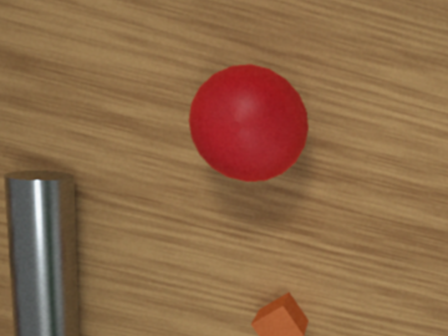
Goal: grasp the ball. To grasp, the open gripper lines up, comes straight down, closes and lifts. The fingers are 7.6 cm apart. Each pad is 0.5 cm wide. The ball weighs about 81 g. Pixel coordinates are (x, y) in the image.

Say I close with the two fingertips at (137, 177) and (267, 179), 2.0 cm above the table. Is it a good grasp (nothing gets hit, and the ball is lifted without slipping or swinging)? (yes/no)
no
